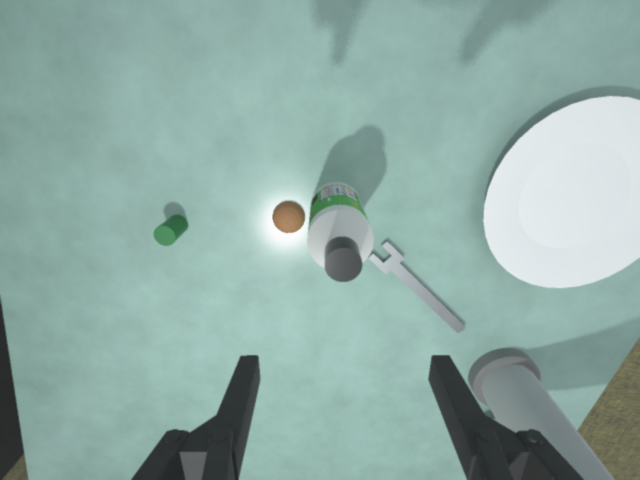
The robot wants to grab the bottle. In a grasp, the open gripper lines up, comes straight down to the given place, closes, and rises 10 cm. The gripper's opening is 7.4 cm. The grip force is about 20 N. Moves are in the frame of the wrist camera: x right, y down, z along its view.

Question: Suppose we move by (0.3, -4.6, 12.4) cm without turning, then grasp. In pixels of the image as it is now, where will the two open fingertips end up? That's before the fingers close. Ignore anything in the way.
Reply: (290, 252) and (384, 252)

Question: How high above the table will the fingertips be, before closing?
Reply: 13.0 cm

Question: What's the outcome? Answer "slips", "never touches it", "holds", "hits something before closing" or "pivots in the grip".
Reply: holds

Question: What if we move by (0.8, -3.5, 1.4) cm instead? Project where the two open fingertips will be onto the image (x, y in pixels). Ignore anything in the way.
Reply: (281, 282) and (436, 282)

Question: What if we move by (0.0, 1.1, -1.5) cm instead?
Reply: (252, 411) and (442, 411)

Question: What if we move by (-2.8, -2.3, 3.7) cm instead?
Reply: (219, 299) and (356, 299)

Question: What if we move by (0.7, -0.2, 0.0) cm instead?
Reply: (276, 363) and (446, 363)

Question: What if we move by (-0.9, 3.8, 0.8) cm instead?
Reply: (243, 445) and (404, 445)

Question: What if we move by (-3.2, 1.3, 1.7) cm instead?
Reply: (198, 380) and (351, 380)

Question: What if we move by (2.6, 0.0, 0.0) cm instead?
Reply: (319, 368) and (489, 367)

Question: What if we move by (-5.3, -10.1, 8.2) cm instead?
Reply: (201, 172) and (312, 172)
